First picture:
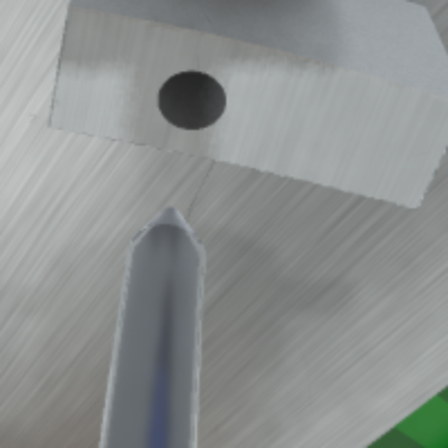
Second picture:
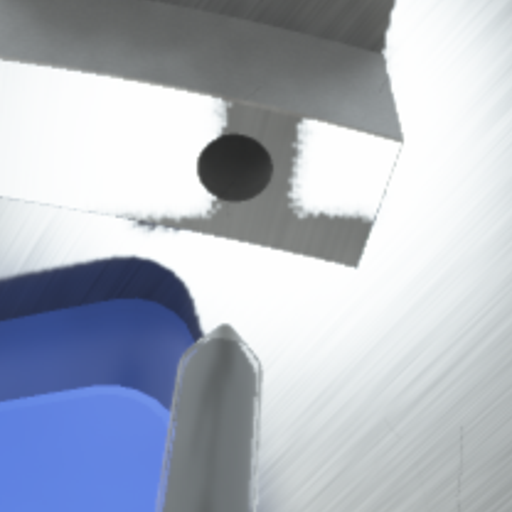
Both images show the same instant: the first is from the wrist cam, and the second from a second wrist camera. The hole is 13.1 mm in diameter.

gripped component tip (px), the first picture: x=170, y=214
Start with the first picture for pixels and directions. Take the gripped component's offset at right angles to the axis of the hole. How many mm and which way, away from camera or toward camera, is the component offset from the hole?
4.5 mm toward the camera.
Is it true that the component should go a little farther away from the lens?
Yes
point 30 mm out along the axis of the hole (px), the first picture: x=183, y=187
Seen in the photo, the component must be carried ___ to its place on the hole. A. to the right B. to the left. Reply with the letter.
A
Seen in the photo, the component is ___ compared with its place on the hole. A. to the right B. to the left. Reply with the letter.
B
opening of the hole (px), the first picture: x=191, y=100
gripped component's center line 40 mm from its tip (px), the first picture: x=150, y=419
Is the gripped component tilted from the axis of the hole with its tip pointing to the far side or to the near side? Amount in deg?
0°
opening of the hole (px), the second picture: x=234, y=168
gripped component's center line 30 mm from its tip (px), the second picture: x=209, y=479
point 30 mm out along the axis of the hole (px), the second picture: x=222, y=251
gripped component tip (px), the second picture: x=225, y=331
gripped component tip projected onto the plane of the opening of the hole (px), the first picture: x=185, y=79
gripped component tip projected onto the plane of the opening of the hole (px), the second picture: x=241, y=192
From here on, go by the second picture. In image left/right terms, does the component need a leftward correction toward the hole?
Yes
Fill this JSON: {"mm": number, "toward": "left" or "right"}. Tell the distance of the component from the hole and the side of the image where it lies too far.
{"mm": 1.8, "toward": "right"}
